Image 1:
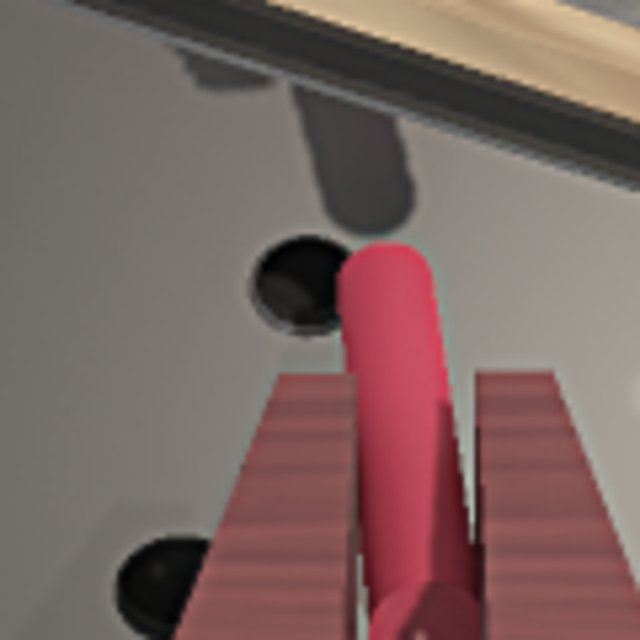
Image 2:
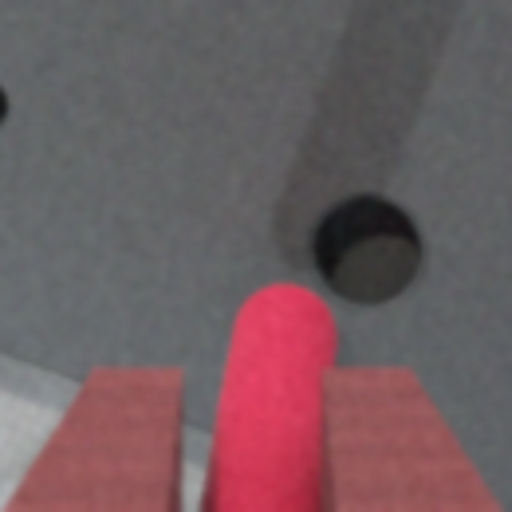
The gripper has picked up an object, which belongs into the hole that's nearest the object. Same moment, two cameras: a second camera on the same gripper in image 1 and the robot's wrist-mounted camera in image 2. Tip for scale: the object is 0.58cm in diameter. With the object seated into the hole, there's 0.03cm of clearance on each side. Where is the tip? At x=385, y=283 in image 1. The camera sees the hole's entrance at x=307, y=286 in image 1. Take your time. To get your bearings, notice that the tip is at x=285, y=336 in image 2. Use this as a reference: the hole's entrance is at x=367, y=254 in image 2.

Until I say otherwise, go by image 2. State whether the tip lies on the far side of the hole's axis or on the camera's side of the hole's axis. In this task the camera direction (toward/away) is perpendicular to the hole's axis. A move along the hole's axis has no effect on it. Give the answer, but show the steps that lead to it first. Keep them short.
Image 2: tip at x=285, y=336, hole at x=367, y=254
Image 1: tip at x=385, y=283, hole at x=307, y=286
Let g be the gap along the axis, d the offset away from image 2's camera, and s the offset to the right in image 2
s ≈ -5.0 mm
In image 2 it looks 3.8 mm out along the axis: 0.34 g + 0.94 d + 0.06 s = 3.8
In image 1 it looks -0.3 mm out along the axis: 0.51 g - 0.86 d + 0.09 s = -0.3
Solving: g = 4.8 mm, d = 2.6 mm
Final answer: Far side
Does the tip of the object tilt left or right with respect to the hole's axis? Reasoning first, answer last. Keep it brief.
Tip at x=285, y=336
10 mm back along its center line: x=274, y=415
If it were straight, that would be at x=284, y=416
The difference has a component of 10.0 px left
At about 19.63 px/mm, that's 10.0 / 19.63 = 0.5 mm
Its tail end leans asin(0.5 / 10) = 3° that way, so its tip points right
Final answer: Right
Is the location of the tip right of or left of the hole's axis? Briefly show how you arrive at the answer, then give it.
Tip at x=285, y=336, hole at x=367, y=254
Gap along the axis ≈ 4.8 mm
Pushed straight in, it lands at x=285, y=303
Its miss has a component of 84.3 px left
Scale that way ≈ 17.02 px/mm
Offset = 84.3 / 17.02 = 5.0 mm
Final answer: Left
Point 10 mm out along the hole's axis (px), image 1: x=304, y=373
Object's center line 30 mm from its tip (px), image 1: x=422, y=588
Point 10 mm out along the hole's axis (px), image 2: x=375, y=322
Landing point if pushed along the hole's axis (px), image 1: x=384, y=244
